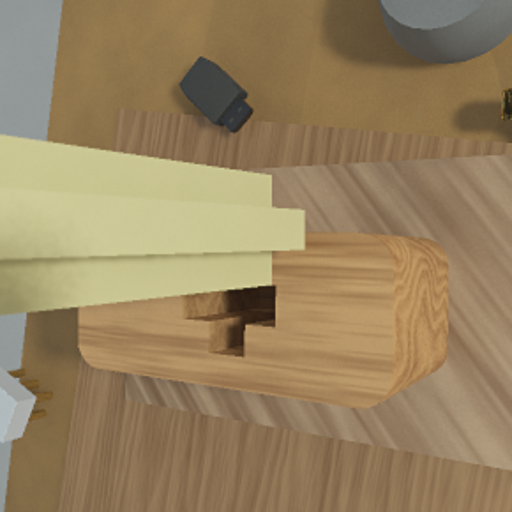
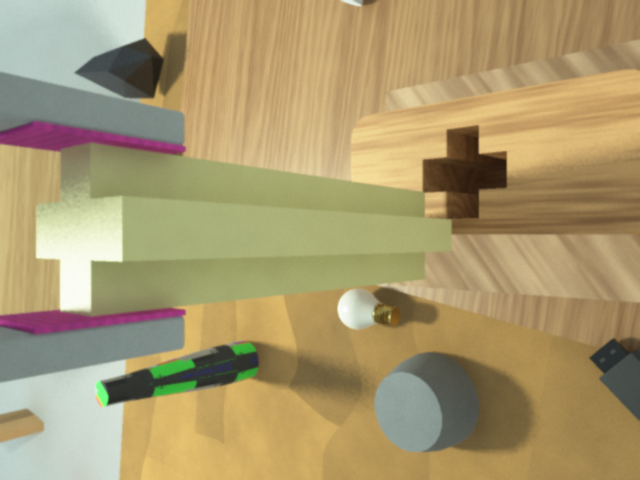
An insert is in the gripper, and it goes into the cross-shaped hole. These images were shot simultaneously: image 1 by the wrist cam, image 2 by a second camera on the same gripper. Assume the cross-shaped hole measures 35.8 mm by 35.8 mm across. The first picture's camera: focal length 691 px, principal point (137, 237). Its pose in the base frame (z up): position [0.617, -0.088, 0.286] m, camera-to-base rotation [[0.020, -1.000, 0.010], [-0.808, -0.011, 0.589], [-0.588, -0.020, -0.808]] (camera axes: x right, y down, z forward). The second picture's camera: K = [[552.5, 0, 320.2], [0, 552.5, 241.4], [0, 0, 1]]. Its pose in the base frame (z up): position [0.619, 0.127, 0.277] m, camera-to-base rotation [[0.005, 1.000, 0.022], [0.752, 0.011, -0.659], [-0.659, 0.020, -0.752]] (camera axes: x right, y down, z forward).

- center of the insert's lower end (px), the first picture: (254, 230)
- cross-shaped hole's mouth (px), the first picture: (227, 302)
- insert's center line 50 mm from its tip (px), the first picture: (159, 228)
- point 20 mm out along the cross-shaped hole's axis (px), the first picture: (196, 306)
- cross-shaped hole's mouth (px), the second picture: (462, 173)
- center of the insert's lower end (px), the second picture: (411, 235)
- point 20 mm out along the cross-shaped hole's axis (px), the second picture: (436, 168)
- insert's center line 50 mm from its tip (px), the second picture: (335, 234)
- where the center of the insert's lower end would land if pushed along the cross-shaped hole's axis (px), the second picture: (427, 235)
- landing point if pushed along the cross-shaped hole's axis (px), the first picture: (271, 231)

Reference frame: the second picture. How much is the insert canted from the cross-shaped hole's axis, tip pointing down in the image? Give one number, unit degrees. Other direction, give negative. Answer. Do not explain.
1.4

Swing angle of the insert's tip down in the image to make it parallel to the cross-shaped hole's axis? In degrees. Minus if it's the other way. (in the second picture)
-1.4

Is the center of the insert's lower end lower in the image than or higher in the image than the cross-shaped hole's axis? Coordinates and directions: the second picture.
lower

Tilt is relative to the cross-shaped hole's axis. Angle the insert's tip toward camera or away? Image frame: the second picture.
toward

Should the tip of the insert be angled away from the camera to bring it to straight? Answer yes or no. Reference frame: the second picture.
no

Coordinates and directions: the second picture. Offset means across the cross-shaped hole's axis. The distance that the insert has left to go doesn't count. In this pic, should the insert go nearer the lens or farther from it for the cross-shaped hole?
Nearer

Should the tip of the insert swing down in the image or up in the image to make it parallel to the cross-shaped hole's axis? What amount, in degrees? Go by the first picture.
down, 1.0°

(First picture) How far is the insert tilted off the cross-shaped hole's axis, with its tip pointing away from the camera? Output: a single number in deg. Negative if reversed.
-2.6

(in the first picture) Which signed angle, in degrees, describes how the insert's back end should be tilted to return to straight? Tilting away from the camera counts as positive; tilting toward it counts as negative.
-2.6°
